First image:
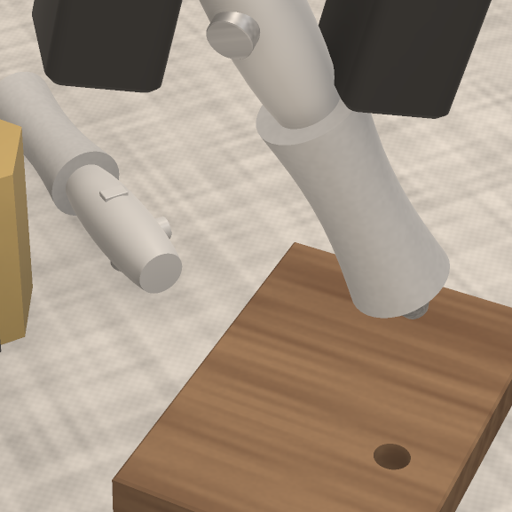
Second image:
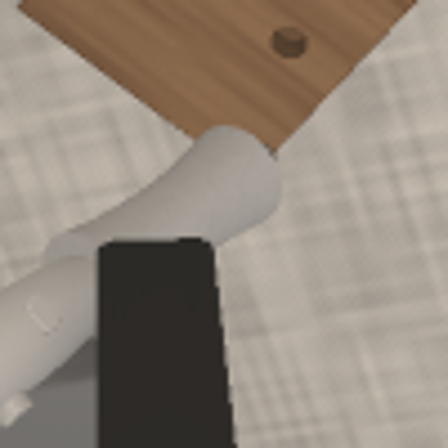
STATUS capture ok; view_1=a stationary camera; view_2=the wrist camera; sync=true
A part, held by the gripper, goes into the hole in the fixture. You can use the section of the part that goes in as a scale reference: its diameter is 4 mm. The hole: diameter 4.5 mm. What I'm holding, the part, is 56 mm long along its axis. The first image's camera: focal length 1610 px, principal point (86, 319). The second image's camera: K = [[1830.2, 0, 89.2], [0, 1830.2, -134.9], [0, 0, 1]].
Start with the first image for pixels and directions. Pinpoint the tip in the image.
(415, 309)

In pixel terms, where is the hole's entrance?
(392, 456)

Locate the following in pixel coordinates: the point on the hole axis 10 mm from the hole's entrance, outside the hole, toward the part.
(399, 396)

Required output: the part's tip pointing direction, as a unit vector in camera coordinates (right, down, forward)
[0.47, 0.65, 0.60]

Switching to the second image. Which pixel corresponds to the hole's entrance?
(289, 42)

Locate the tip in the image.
(264, 154)

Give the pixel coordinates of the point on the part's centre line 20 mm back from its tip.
(155, 235)

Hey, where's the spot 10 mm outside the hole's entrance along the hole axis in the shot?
(279, 81)

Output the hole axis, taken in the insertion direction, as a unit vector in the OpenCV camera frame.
[0.21, -0.37, 0.91]

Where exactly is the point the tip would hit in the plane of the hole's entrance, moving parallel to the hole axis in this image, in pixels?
(289, 53)

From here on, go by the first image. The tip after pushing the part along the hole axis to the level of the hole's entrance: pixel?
(396, 464)

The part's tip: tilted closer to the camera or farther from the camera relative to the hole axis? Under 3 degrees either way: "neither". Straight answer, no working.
farther

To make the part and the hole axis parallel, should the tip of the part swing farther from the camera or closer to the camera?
closer

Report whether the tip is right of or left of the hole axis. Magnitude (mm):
1 mm right

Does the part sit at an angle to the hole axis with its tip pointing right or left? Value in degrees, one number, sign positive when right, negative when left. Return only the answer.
+25

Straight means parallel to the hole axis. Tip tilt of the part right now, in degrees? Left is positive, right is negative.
-25°

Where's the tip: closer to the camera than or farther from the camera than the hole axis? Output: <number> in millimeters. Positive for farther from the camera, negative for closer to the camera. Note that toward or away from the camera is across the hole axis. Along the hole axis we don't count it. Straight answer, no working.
-1
